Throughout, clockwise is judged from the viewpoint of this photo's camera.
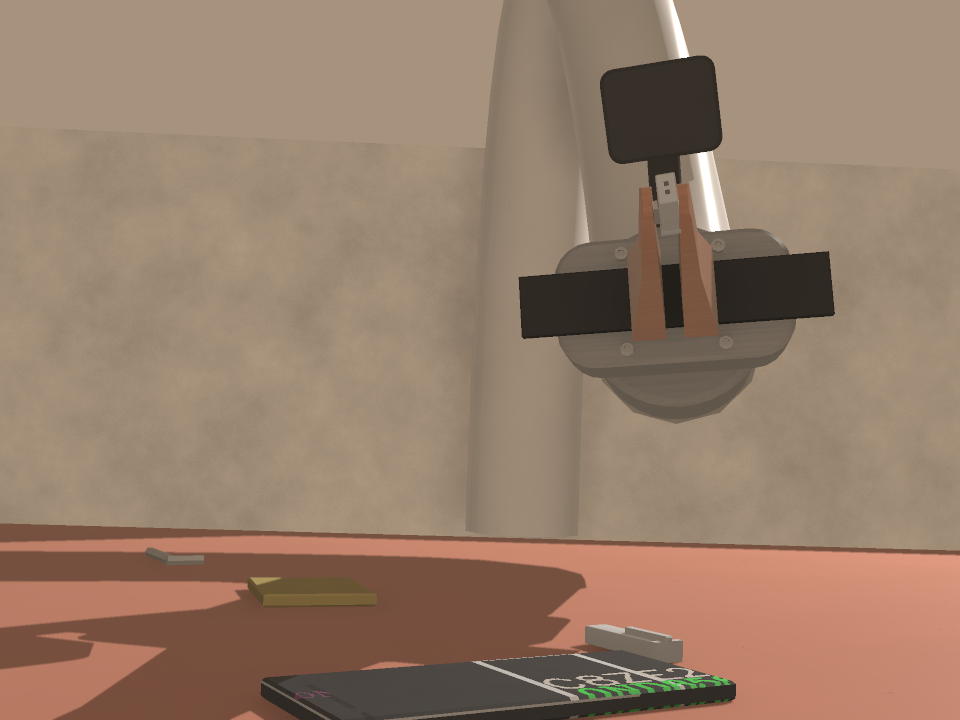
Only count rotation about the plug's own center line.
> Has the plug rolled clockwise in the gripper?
No
